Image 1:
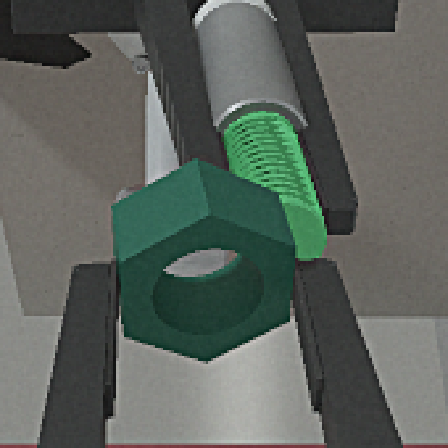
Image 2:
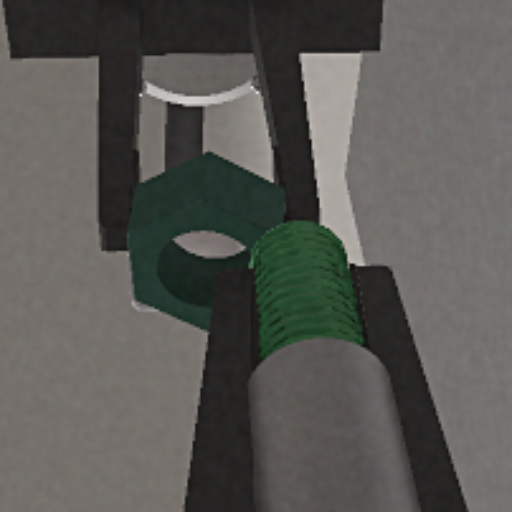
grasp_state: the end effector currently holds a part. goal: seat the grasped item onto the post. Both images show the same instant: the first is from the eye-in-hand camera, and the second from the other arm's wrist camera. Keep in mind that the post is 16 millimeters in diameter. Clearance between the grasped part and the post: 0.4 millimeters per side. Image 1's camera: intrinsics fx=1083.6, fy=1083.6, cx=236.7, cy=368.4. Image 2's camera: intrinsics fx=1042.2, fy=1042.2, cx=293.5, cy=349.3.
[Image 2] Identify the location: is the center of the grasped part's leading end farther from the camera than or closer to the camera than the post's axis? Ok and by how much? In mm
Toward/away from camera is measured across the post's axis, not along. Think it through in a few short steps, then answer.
Leading end at (206, 270), post at (297, 261)
Gap along the axis ≈ 7.3 mm
Pushed straight on, it lands at (206, 294)
Its miss has a component of 26.1 px farther from the camera
Scale that way ≈ 5.2 px/mm
Offset = 26.1 / 5.2 = 5.0 mm
Answer: Farther, 5.0 mm

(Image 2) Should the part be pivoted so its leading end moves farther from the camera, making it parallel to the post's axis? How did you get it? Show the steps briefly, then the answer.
Leading end at (206, 270)
10 mm back along its center line: (210, 233)
If it were straight, that would be at (205, 240)
The difference has a component of 6.5 px closer to the camera
At about 4.94 px/mm, that's 6.5 / 4.94 = 1.3 mm
Its tail end leans asin(1.3 / 10) = 7° that way, so its leading end points farther from the camera
Answer: No

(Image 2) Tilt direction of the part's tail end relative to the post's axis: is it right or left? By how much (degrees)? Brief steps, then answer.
Leading end at (206, 270)
10 mm back along its center line: (210, 233)
If it were straight, that would be at (205, 240)
The difference has a component of 5.7 px right
At about 5.7 px/mm, that's 5.7 / 5.7 = 1.0 mm
Its tail end leans asin(1.0 / 10) = 6° that way, so its leading end points left
Answer: Right, 6 deg
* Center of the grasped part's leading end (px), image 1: (194, 235)
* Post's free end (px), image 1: (281, 241)
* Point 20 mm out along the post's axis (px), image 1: (296, 310)
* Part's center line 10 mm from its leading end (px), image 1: (204, 277)
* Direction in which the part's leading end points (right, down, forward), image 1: [-0.17, -0.71, 0.68]
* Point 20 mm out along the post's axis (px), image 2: (288, 200)
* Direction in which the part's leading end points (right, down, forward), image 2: [-0.02, 0.70, -0.71]
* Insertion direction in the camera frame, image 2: [0.08, 0.60, -0.80]
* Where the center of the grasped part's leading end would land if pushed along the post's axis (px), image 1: (192, 212)
